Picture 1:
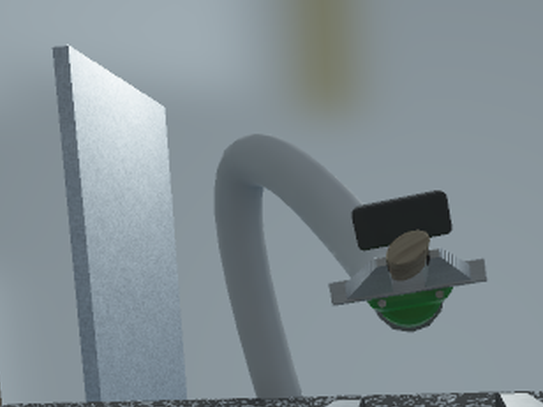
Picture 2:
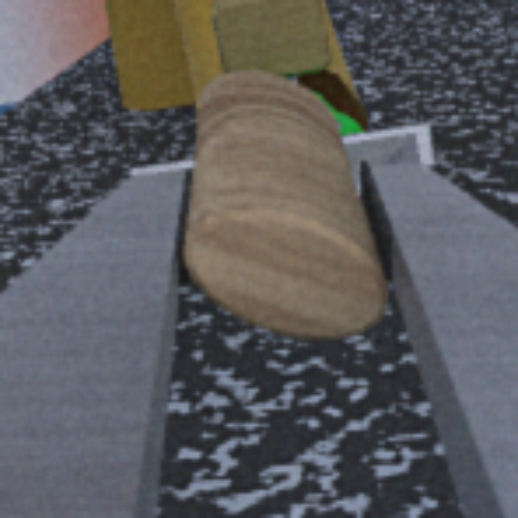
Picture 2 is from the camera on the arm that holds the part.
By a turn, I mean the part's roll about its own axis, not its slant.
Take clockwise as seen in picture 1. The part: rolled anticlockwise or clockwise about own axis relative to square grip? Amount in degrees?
Anticlockwise, 23 deg

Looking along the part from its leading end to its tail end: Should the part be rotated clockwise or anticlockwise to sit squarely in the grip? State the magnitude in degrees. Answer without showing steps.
Clockwise, 23 deg

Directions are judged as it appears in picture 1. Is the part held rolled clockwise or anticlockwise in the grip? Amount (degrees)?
Anticlockwise, 23 deg

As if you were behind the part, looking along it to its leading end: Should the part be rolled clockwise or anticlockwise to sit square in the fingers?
Anticlockwise
